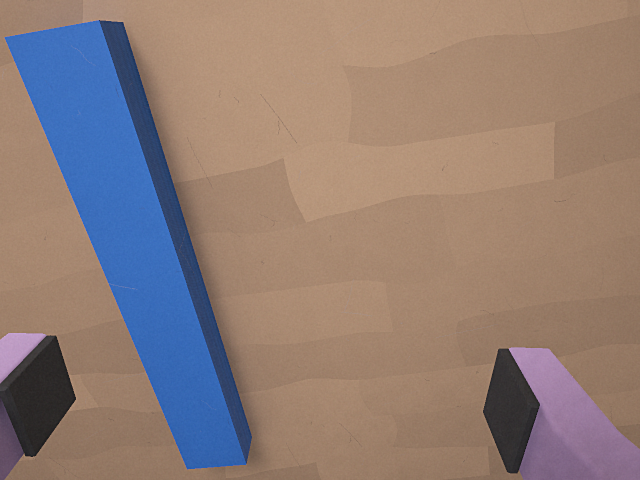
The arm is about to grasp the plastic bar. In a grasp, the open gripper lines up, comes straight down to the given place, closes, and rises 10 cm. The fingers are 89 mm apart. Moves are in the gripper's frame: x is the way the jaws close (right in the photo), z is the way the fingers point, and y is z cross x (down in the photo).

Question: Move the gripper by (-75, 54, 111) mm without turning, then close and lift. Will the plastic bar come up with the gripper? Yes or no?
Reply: Yes
